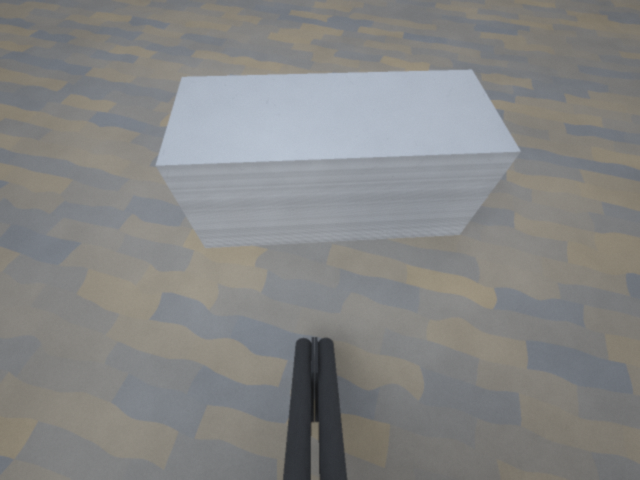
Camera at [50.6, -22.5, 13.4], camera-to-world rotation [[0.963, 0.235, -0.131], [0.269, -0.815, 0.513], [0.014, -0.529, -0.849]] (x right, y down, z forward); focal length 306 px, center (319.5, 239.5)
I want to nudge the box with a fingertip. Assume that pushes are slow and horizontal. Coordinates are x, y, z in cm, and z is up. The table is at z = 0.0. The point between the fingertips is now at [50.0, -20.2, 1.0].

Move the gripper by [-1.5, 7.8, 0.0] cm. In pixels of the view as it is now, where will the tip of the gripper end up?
[329, 199]

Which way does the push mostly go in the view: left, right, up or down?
up

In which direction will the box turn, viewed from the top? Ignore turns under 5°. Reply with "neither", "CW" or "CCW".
neither
